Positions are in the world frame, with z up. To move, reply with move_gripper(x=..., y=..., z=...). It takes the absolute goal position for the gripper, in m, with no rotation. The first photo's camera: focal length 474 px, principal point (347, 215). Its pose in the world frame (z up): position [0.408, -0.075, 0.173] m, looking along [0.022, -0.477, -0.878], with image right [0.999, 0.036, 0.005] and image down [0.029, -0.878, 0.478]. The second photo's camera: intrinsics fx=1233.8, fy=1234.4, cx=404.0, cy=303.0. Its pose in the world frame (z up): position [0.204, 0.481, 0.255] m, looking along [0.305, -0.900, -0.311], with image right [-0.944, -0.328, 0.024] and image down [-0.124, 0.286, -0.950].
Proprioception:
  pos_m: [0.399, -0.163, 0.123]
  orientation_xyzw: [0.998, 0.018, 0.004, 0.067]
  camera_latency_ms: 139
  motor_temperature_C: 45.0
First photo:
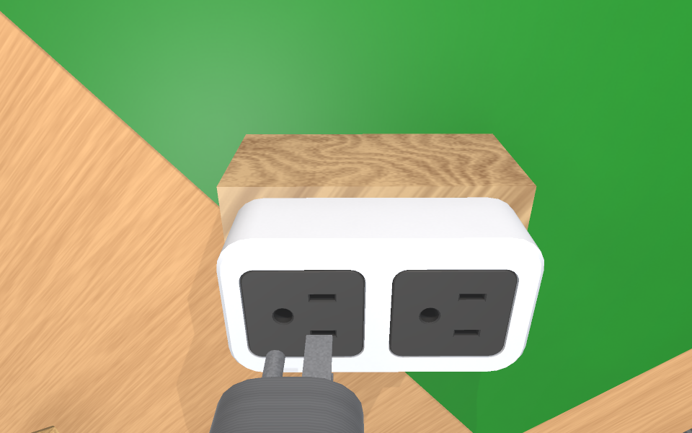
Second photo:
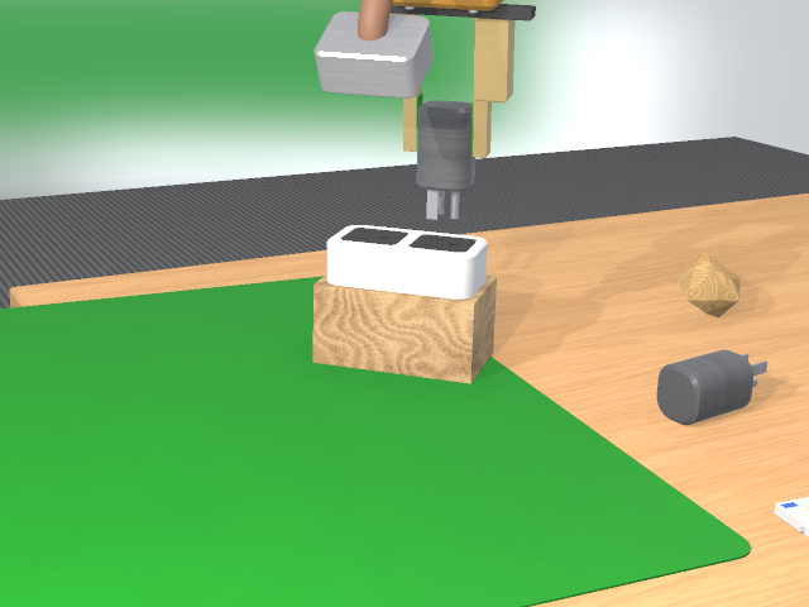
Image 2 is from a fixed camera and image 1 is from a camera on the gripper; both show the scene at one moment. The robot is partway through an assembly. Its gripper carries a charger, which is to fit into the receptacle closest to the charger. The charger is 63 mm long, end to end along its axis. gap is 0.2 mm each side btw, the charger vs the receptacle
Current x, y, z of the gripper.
[0.399, -0.163, 0.123]
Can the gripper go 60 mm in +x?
move_gripper(x=0.459, y=-0.163, z=0.123)
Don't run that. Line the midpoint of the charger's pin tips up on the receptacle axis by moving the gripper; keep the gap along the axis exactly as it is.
move_gripper(x=0.399, y=-0.163, z=0.123)
